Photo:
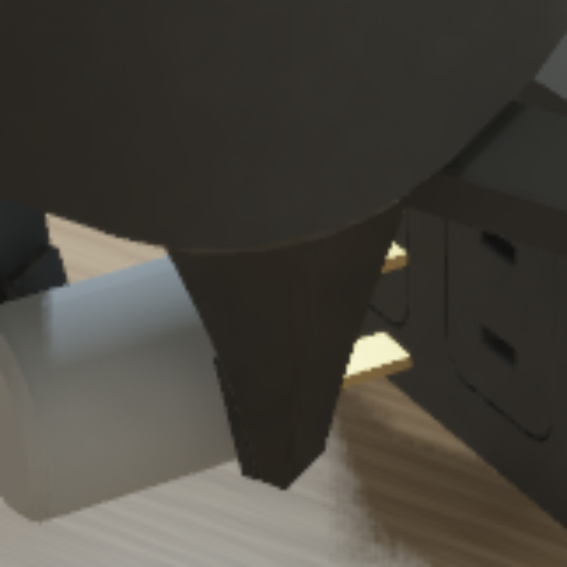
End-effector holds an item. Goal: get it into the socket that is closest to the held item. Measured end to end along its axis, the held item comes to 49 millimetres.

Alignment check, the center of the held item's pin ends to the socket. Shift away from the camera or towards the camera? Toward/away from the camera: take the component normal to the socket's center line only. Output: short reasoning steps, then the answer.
Leading end at (397, 298), socket at (498, 297)
Gap along the axis ≈ 13.3 mm
Pushed straight in, it lands at (500, 268)
Its miss has a component of 9.8 px towards the camera
Scale that way ≈ 4.16 px/mm
Offset = 9.8 / 4.16 = 2.4 mm
Answer: away

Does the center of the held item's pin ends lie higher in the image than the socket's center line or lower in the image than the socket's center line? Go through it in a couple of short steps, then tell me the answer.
Leading end at (397, 298), socket at (498, 297)
Gap along the axis ≈ 13.3 mm
Pushed straight in, it lands at (500, 268)
Its miss has a component of 27.6 px up in the image
Scale that way ≈ 8.96 px/mm
Offset = 27.6 / 8.96 = 3.1 mm
Answer: higher

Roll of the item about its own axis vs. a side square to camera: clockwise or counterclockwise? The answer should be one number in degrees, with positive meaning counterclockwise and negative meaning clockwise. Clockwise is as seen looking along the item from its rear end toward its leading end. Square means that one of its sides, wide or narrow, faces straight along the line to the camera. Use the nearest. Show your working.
Across its leading end, its midline runs from (395, 240) to (400, 354)
Square to the camera, that would run from (379, 235) to (415, 360)
So it's rolled about 32° clockwise
Answer: -32

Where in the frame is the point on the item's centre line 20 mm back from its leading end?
(236, 347)

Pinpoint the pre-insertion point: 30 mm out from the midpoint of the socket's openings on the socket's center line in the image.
(265, 367)

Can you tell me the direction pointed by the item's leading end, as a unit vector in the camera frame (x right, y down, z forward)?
[0.89, -0.33, 0.32]

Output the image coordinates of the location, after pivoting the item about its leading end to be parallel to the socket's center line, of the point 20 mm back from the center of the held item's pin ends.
(238, 345)
